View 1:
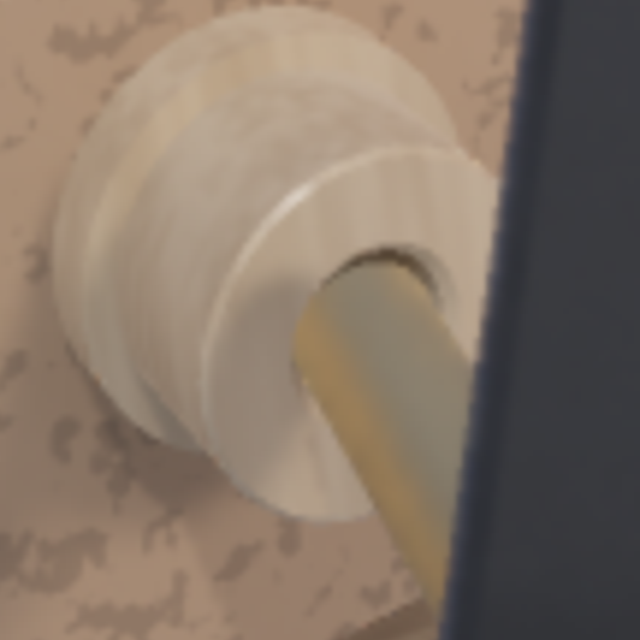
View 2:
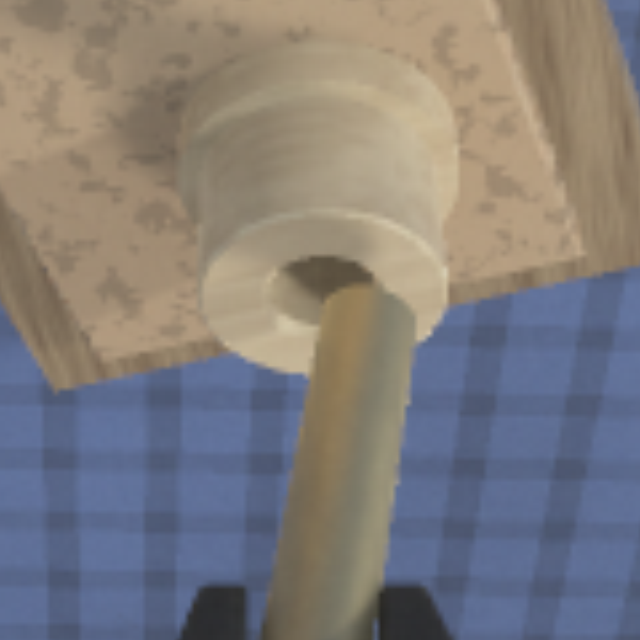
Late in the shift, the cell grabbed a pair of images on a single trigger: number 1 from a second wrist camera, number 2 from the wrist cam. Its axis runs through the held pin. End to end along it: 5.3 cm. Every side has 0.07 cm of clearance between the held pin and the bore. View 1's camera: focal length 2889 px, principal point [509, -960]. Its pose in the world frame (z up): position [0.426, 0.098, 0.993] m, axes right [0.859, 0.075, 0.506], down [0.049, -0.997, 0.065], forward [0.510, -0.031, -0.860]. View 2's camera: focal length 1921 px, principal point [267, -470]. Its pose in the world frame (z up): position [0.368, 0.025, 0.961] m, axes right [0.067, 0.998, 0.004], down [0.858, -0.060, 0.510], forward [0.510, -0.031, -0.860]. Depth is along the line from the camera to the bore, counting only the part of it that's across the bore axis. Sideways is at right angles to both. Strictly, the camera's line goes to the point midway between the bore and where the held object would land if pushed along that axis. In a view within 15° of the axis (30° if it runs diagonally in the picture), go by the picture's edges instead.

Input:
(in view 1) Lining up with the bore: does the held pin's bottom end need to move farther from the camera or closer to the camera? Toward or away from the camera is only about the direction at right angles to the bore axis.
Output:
Farther
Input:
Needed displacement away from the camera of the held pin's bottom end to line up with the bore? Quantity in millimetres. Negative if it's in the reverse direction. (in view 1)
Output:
5.6
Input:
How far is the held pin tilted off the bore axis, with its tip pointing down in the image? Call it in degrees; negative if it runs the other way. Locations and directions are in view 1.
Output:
-10
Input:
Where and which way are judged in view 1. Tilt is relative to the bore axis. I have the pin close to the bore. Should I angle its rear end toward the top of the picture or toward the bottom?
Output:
Top
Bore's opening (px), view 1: [376, 336]
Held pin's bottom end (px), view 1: [360, 327]
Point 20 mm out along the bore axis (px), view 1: [565, 519]
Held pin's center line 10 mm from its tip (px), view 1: [435, 453]
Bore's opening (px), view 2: [322, 298]
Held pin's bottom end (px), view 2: [369, 320]
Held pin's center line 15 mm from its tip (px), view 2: [342, 486]
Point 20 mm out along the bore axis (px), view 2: [330, 528]
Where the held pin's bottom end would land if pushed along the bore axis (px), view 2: [365, 262]
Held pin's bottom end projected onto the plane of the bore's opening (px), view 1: [314, 282]
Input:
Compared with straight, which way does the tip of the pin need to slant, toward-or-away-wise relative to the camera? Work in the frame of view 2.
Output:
Toward the camera
